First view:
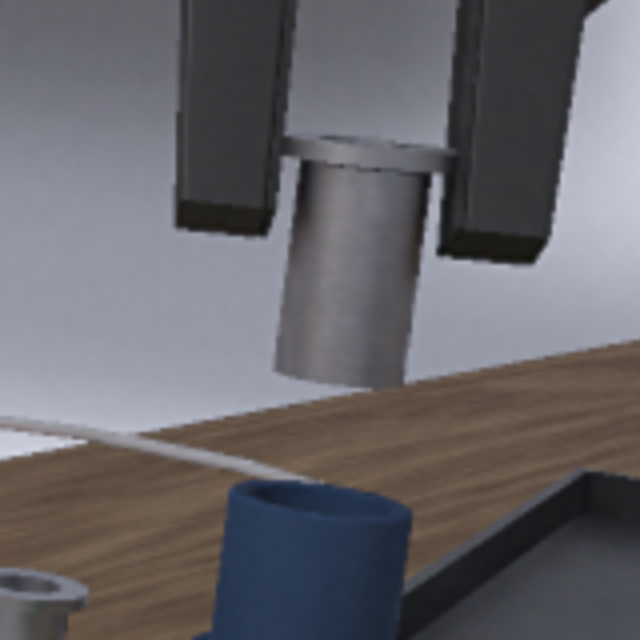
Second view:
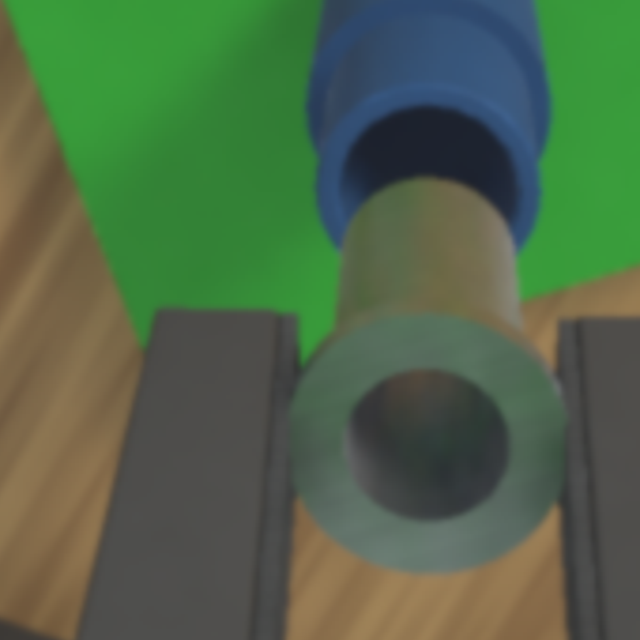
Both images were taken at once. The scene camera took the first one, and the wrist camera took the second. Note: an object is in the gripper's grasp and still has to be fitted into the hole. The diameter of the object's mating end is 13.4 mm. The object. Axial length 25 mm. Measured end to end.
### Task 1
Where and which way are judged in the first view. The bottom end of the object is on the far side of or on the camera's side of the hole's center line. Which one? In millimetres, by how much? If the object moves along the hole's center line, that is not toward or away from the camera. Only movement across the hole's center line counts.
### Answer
camera's side, 0.5 mm
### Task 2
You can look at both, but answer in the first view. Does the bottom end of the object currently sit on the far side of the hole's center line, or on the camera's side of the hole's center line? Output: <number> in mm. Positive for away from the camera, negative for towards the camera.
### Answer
-0.5
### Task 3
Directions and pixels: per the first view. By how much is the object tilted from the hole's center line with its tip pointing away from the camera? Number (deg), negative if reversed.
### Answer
0
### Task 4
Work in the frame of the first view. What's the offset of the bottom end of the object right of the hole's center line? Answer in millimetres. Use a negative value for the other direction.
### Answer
0.0
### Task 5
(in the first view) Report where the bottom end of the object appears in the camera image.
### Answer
[337, 376]
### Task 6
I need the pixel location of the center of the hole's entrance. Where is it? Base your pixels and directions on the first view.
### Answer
[321, 498]
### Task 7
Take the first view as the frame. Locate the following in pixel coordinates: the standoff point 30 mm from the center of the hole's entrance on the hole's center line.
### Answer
[359, 216]
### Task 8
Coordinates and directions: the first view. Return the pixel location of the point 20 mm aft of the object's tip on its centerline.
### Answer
[363, 186]
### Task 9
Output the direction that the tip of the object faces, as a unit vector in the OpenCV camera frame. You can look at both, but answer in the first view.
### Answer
[-0.09, 0.98, 0.17]
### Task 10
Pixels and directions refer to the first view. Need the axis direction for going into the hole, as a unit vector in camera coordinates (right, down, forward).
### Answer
[-0.09, 0.98, 0.17]
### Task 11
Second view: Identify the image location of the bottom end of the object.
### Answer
[427, 260]
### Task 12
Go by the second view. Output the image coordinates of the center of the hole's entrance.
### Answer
[427, 192]
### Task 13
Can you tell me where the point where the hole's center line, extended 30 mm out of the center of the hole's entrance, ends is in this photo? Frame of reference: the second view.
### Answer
[427, 386]
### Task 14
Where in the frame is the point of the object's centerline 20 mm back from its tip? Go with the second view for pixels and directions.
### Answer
[427, 405]
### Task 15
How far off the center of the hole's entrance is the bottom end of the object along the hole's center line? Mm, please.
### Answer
13.2 mm
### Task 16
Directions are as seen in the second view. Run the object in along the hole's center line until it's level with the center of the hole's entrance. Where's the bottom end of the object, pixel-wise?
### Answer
[427, 186]
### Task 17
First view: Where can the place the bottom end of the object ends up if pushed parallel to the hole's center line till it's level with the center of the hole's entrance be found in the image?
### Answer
[321, 499]
